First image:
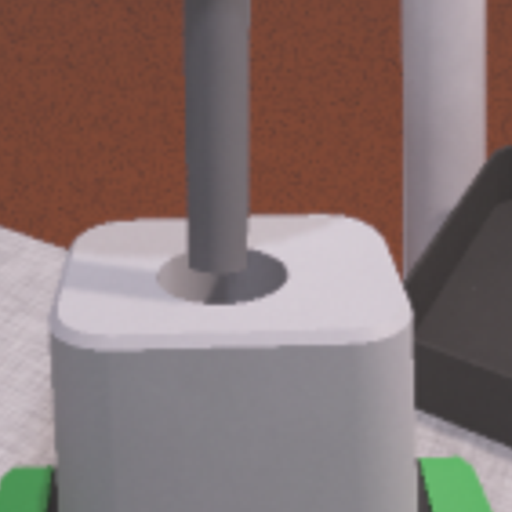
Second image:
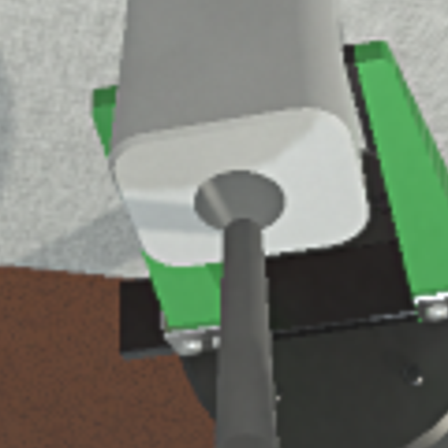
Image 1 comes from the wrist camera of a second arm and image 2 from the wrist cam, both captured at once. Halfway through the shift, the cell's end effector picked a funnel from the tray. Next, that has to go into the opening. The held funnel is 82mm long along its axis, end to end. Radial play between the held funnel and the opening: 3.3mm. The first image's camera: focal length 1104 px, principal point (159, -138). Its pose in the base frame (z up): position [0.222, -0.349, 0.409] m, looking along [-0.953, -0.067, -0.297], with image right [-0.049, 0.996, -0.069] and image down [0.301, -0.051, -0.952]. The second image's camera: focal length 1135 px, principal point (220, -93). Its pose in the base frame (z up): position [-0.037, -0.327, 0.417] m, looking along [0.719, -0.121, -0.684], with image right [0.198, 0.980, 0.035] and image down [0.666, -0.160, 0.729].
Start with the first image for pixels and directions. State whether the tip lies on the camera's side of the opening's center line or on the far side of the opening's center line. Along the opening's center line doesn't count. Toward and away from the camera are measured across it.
camera's side
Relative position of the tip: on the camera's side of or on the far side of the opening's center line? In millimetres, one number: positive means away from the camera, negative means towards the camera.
-4
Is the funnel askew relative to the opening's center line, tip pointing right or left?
left
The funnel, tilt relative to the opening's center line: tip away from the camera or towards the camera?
towards
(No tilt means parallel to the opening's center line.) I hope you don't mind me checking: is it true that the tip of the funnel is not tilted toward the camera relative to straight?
No
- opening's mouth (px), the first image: (222, 274)
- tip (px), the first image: (217, 266)
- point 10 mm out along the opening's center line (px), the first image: (218, 184)
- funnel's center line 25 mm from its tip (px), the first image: (216, 25)
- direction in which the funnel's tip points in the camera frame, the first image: [0.00, 0.99, -0.12]
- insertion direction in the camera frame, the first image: [0.05, 1.00, 0.06]
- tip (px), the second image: (242, 234)
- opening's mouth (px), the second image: (239, 202)
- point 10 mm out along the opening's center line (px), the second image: (240, 254)
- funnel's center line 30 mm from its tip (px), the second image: (245, 382)
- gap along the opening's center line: 3 mm
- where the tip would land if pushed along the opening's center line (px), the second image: (242, 221)
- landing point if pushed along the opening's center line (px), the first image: (218, 291)
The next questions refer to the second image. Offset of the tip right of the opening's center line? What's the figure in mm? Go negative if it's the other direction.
0
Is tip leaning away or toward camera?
away
